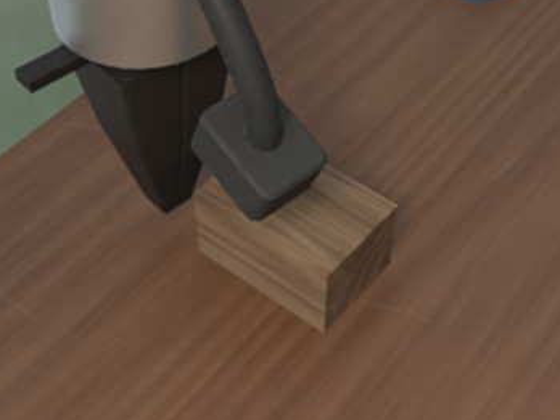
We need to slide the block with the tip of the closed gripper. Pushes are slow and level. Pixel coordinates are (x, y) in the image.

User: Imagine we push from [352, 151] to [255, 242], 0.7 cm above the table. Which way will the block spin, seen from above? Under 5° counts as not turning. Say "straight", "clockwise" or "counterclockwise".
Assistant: counterclockwise
